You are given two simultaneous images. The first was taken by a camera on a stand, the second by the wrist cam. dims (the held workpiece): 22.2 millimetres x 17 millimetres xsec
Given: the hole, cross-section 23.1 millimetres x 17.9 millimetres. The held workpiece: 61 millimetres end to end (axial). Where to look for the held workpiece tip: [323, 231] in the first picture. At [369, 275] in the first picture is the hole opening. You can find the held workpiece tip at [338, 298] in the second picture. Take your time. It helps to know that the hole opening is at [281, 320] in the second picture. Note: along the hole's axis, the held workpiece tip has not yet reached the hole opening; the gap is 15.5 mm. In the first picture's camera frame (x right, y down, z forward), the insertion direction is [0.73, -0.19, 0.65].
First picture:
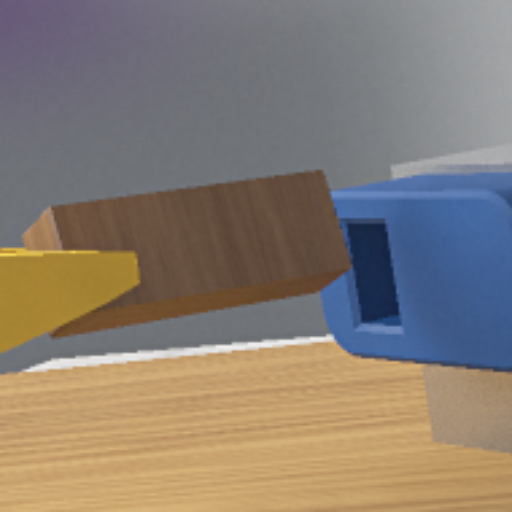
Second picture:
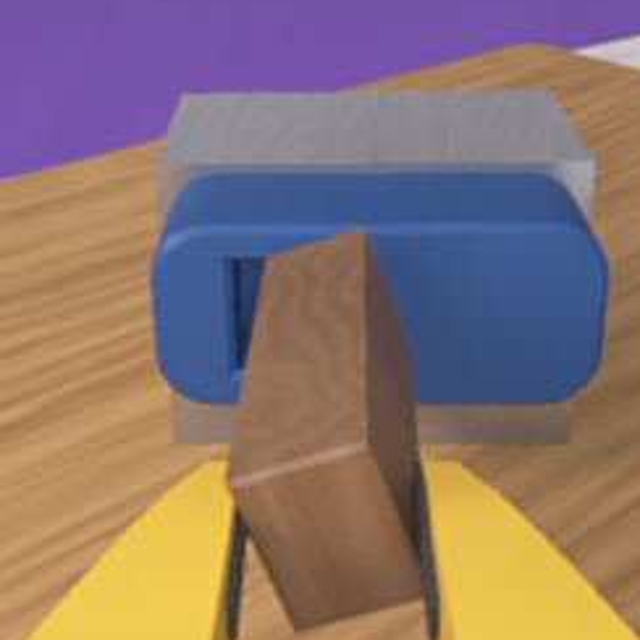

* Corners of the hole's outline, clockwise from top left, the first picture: [340, 224], [382, 225], [398, 328], [356, 324]
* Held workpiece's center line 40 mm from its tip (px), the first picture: [147, 258]
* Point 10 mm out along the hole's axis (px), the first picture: [330, 284]
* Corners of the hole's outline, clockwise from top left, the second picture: [231, 264], [329, 264], [330, 373], [236, 373]
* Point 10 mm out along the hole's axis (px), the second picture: [279, 348]
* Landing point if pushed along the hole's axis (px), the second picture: [337, 256]
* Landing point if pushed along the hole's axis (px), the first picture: [385, 218]
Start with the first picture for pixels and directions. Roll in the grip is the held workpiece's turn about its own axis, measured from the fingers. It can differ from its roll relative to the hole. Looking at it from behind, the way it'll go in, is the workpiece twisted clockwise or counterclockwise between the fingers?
counterclockwise
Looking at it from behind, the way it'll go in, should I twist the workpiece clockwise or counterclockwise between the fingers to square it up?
clockwise
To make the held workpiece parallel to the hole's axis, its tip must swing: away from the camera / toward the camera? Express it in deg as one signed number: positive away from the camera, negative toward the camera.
1.3
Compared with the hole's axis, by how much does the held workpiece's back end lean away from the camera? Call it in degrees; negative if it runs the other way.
1.3
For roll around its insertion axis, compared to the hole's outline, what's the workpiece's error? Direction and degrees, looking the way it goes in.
Counterclockwise 20.0°
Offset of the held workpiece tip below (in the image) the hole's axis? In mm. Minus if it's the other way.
-12
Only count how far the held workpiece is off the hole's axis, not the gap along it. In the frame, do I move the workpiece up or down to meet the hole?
down
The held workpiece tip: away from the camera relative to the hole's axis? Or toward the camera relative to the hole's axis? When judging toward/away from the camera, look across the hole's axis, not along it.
Toward
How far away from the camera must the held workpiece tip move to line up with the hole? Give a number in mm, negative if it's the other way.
12
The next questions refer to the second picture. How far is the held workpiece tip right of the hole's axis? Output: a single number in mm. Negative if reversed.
10
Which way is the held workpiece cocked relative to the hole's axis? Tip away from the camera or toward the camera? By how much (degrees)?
Away, 2.1°
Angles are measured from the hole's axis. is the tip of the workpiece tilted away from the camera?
yes
